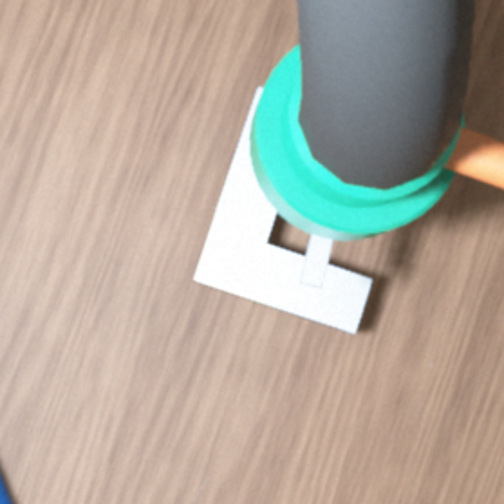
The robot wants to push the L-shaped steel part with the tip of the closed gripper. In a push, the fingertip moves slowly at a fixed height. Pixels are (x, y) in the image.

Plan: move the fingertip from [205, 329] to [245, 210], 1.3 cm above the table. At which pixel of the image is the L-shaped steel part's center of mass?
[271, 227]

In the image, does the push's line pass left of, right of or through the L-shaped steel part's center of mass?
Left of it

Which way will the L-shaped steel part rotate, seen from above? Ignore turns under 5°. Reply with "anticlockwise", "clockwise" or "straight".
clockwise
